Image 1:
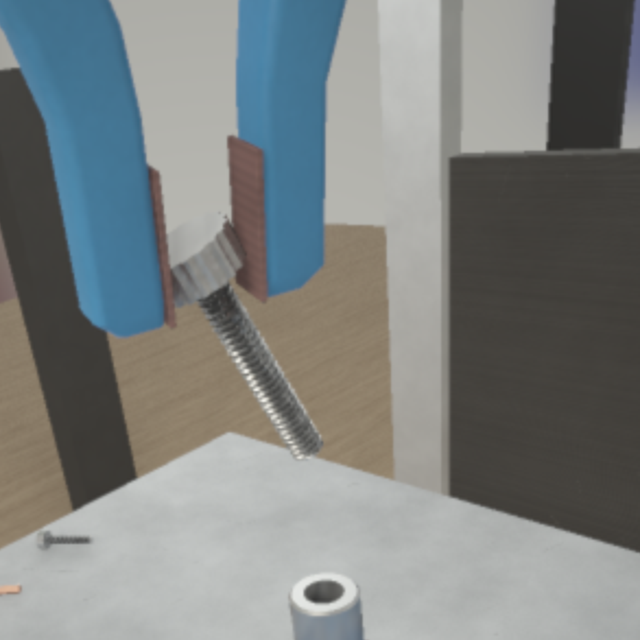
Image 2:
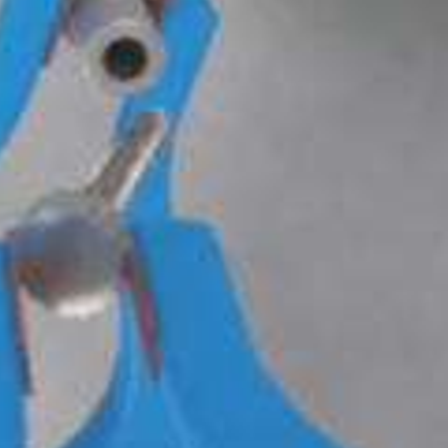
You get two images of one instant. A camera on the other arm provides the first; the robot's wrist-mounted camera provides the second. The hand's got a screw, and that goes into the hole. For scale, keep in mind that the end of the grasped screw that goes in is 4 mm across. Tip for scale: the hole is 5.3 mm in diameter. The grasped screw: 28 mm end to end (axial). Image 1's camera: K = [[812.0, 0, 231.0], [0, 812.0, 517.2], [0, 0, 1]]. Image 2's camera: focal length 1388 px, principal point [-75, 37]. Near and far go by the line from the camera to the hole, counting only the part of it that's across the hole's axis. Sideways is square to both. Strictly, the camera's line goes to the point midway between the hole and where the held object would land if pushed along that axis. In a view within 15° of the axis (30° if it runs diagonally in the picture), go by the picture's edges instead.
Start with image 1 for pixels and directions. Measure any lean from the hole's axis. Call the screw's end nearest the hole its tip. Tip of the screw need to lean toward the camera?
Yes

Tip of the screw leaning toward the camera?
No

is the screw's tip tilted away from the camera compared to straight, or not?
yes

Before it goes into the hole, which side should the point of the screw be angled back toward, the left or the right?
It should be angled back toward the left.

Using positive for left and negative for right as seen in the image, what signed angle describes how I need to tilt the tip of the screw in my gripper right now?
20°

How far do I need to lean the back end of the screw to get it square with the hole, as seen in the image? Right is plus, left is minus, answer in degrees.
20°
